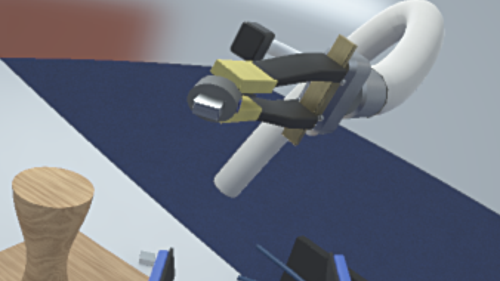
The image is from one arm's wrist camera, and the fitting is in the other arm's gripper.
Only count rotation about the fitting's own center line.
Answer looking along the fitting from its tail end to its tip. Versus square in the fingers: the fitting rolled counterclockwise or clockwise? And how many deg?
12° clockwise
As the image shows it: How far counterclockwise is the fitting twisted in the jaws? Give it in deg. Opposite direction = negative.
+12
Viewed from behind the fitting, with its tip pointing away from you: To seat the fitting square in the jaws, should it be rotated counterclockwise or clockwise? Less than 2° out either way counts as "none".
counterclockwise
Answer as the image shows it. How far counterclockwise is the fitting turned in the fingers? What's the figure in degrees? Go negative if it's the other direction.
+12
